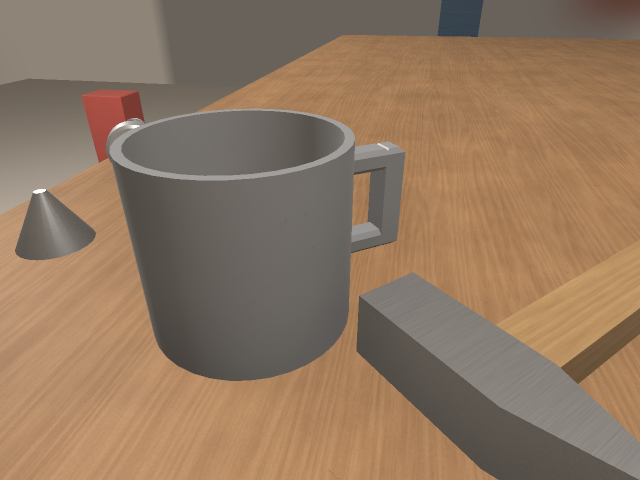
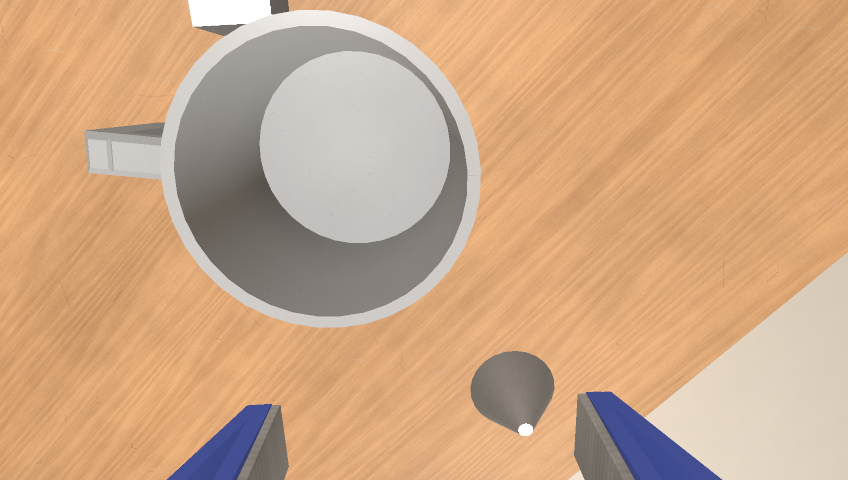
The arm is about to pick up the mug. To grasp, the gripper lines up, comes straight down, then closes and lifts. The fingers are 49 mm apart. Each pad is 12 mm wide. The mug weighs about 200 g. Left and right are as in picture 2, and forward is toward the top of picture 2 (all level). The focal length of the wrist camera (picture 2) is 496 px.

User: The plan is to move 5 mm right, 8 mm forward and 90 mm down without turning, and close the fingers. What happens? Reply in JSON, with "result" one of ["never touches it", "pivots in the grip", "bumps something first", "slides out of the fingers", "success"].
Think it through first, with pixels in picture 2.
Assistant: Open fingertips: (366, 239) and (511, 233)
Their height above the table: 44 mm
Way in: clear.
The fingers overlap it by 32 mm from their tips.
Width at the pads: 14 mm
Once gripped, the pads press on it head-on.
Weight: about 200 g
Center of mass: (329, 159), 45 mm horizontally from the middle of where it's gripped
The pads can hold that.
Answer: {"result": "success"}

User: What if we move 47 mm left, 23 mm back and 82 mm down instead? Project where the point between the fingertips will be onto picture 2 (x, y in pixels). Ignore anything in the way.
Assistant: (286, 331)
